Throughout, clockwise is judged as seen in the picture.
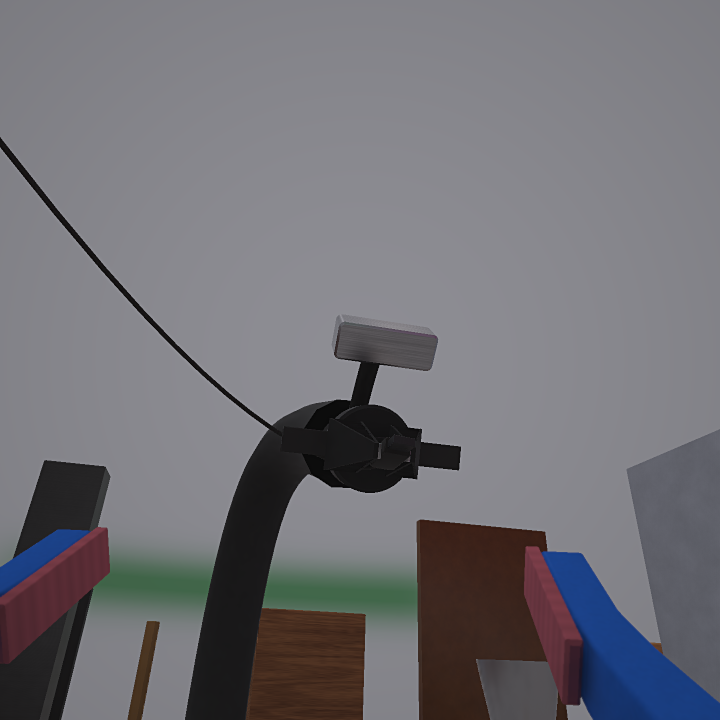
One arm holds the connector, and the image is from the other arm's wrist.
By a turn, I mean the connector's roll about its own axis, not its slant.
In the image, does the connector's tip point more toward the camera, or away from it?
toward
